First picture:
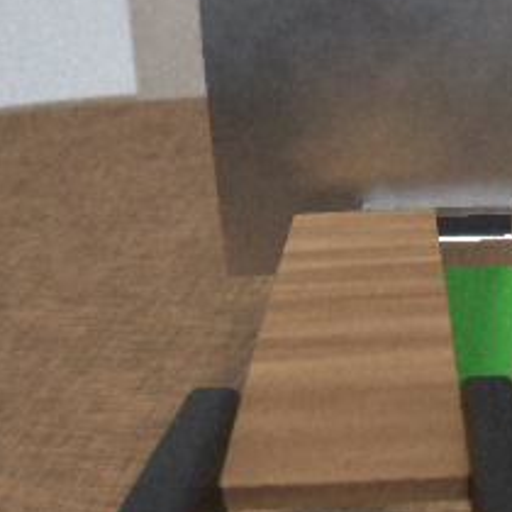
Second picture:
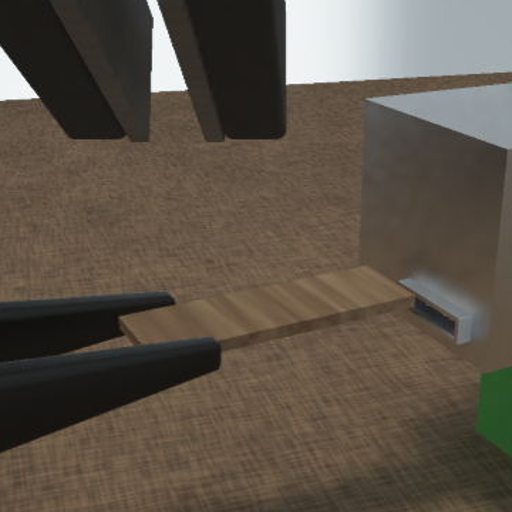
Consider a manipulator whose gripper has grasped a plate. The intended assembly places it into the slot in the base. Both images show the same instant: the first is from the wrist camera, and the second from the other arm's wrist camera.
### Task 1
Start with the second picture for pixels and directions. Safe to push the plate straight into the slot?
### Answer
Not yet. Shift the plate 9.9 mm down in the image and 11.2 mm towards the camera. Then slide it straight in.
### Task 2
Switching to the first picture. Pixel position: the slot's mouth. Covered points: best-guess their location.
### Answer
(442,227)
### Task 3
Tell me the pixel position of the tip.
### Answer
(364,219)
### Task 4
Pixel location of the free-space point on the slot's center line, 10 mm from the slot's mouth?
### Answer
(445,247)
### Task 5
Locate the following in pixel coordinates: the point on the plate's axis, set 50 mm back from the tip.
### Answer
(353,353)
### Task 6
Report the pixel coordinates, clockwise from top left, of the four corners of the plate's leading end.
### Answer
(295,214), (434,207), (434,225), (296,231)
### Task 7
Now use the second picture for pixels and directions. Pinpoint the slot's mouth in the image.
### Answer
(425,311)
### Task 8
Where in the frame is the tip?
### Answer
(390,285)
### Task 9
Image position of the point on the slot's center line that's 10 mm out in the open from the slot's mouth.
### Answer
(396,318)
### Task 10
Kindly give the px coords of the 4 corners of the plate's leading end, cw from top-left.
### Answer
(366,265), (415,295), (415,306), (366,276)
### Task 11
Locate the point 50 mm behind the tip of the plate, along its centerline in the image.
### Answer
(237,319)
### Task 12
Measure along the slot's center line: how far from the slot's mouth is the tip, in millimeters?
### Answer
2.6 mm
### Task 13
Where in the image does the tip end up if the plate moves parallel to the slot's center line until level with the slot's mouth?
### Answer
(397,283)
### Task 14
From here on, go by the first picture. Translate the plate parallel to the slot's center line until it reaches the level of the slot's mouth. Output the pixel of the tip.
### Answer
(365,214)
